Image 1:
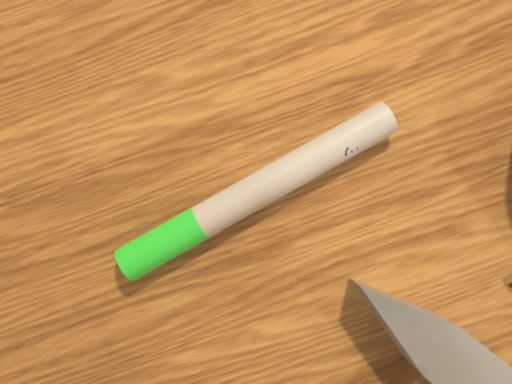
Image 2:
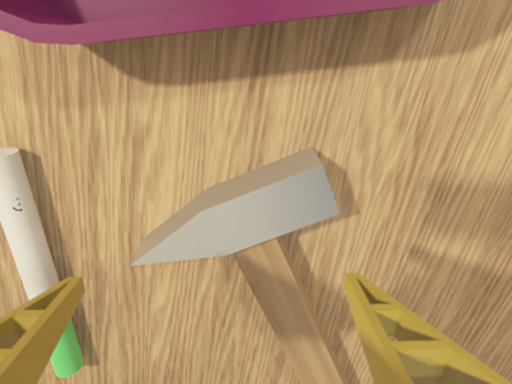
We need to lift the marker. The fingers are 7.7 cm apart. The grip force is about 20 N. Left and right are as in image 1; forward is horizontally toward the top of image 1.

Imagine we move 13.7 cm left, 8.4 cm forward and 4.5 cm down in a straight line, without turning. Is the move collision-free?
Yes
